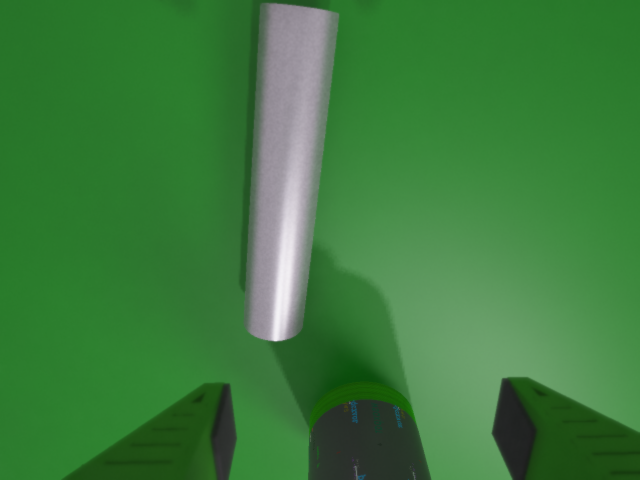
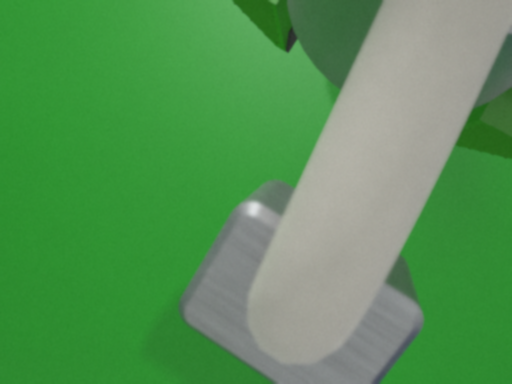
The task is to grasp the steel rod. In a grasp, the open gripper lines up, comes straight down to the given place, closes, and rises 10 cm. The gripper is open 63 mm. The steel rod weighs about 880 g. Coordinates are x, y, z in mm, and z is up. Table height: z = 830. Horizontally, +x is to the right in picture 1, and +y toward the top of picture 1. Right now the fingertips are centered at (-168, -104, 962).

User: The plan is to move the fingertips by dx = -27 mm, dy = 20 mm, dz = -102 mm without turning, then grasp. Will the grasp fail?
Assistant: Yes.

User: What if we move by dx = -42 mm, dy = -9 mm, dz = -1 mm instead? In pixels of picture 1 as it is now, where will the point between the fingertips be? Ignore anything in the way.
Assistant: (196, 432)

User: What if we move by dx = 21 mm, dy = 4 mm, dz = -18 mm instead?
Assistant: (437, 347)

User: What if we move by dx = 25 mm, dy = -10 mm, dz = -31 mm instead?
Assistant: (433, 355)
